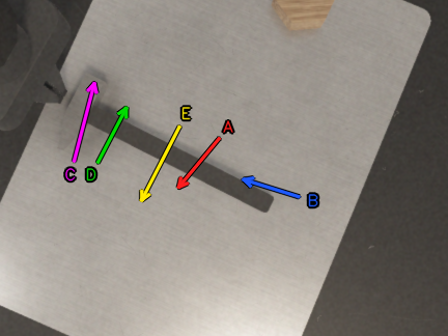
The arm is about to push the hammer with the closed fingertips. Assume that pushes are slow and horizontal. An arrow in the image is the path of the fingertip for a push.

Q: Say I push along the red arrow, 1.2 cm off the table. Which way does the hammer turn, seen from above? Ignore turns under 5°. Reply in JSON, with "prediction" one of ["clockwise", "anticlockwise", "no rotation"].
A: {"prediction": "clockwise"}
